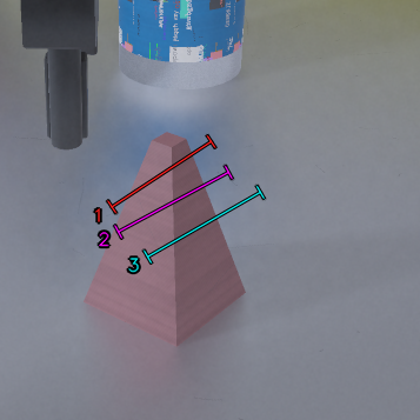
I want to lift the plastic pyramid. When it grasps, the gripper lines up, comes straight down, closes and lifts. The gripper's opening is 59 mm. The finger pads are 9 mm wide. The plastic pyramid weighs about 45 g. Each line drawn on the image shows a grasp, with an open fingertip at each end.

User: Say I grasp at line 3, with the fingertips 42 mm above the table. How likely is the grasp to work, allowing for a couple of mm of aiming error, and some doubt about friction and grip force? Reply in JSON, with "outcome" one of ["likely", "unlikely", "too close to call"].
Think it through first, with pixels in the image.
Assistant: Open fingertips: (147, 256) and (260, 192)
Way in: clear.
Between the pads: nothing. They close 5 mm to the side of it.
Answer: {"outcome": "unlikely"}
